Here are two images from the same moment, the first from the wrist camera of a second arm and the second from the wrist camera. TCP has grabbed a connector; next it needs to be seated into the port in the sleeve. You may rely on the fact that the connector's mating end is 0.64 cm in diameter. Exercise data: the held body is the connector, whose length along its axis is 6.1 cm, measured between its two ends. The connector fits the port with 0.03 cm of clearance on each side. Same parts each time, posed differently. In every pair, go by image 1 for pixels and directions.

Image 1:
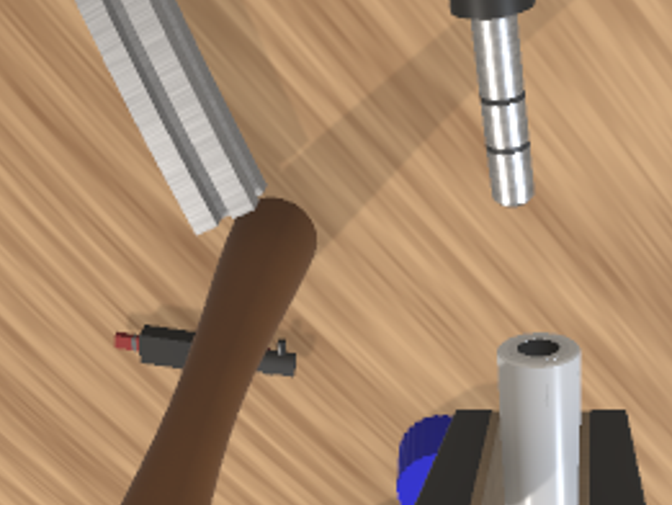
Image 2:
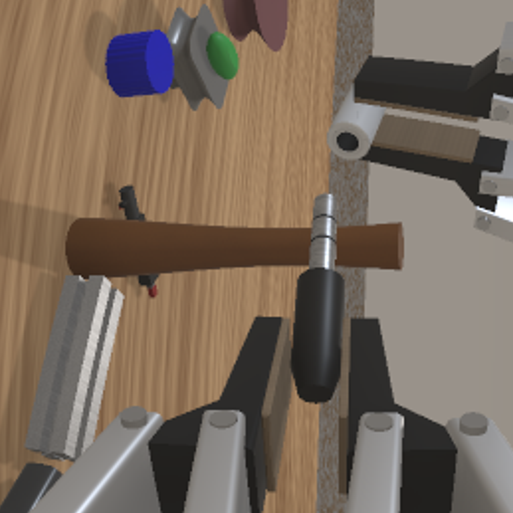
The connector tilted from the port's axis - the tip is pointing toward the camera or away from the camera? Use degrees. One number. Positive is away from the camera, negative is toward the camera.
13

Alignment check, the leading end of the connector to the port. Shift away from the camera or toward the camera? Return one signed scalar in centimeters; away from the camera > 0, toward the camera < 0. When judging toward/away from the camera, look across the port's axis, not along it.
0.00
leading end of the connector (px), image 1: (514, 200)
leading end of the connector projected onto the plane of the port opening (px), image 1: (518, 348)

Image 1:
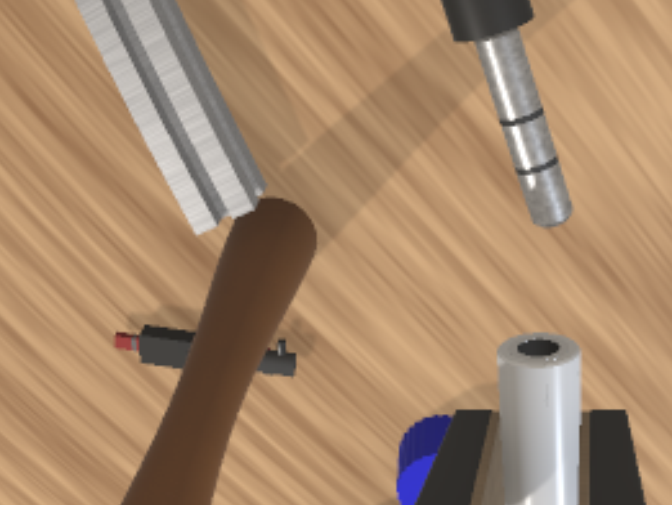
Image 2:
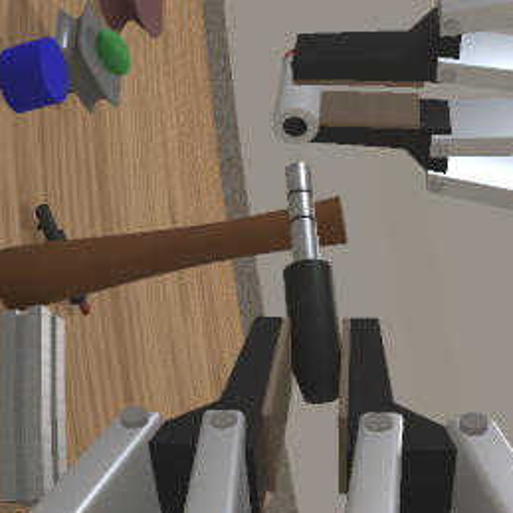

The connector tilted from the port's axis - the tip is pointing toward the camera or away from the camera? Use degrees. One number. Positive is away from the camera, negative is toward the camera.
7

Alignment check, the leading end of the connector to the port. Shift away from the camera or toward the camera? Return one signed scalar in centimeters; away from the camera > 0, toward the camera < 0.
0.25
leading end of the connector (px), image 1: (554, 220)
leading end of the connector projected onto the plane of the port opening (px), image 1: (556, 354)
